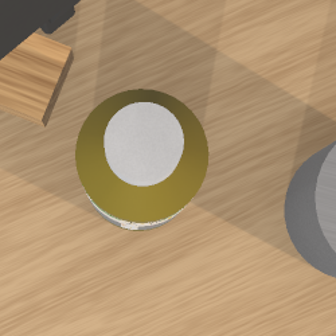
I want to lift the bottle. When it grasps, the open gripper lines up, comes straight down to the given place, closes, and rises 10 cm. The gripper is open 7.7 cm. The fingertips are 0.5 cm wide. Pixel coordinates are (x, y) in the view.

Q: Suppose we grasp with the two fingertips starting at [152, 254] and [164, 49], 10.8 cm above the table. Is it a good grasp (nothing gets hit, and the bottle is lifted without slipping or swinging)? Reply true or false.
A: true
